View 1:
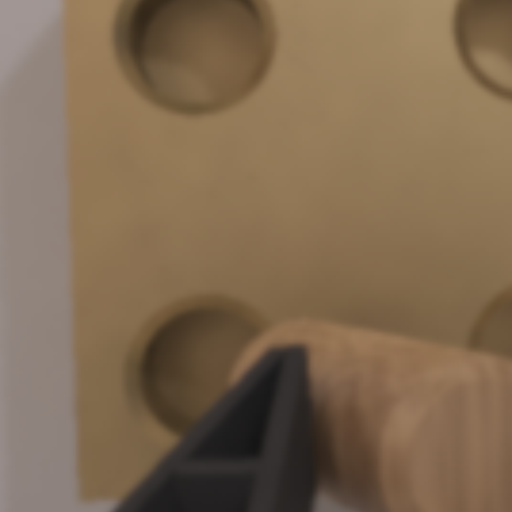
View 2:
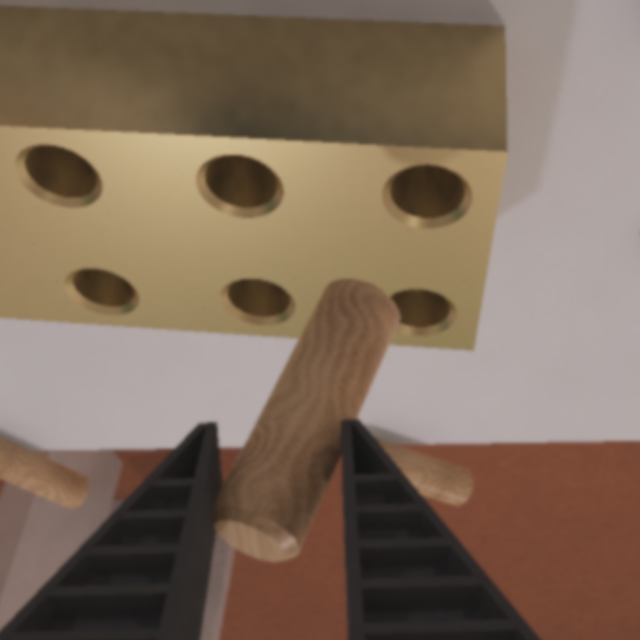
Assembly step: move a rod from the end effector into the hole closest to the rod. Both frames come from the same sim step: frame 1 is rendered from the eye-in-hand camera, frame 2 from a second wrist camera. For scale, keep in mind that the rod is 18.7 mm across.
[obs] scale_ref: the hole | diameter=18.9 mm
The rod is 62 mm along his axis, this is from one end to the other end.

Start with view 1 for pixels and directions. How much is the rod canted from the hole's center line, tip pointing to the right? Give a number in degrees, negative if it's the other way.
-15

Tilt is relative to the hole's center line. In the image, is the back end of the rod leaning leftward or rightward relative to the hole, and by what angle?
Rightward, 15°

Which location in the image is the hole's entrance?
(206, 375)

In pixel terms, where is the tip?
(300, 395)

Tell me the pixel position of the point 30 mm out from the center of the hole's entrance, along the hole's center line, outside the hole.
(194, 396)

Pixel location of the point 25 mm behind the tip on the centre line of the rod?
(361, 417)

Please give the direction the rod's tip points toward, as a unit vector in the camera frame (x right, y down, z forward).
[-0.39, 0.04, 0.92]

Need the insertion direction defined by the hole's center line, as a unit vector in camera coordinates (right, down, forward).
[-0.14, 0.04, 0.99]

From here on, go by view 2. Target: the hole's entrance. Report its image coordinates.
(426, 197)

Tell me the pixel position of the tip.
(363, 300)

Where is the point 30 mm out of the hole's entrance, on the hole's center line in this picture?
(421, 290)

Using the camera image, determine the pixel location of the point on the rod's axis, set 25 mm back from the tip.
(323, 386)

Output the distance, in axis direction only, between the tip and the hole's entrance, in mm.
34.3

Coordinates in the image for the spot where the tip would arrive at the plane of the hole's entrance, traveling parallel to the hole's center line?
(375, 194)

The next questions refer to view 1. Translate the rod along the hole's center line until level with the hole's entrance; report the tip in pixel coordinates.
(300, 371)

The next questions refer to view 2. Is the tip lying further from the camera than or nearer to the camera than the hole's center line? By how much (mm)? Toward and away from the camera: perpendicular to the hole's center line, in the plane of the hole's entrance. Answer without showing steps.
0.2 mm further
